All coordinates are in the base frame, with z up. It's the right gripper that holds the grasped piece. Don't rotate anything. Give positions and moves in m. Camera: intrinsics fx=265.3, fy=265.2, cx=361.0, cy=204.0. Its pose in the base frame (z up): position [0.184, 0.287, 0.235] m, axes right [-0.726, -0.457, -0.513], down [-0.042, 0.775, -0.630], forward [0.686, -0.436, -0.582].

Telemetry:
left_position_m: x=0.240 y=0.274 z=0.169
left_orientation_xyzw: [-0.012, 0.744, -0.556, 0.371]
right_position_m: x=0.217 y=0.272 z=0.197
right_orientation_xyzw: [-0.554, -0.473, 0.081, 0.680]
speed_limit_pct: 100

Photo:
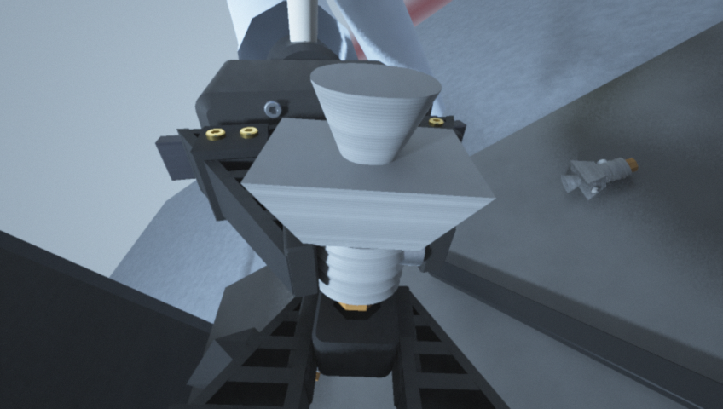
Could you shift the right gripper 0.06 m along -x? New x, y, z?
x=0.157 y=0.272 z=0.197
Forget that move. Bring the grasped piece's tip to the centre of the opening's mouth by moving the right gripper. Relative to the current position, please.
x=0.001 y=0.001 z=-0.003
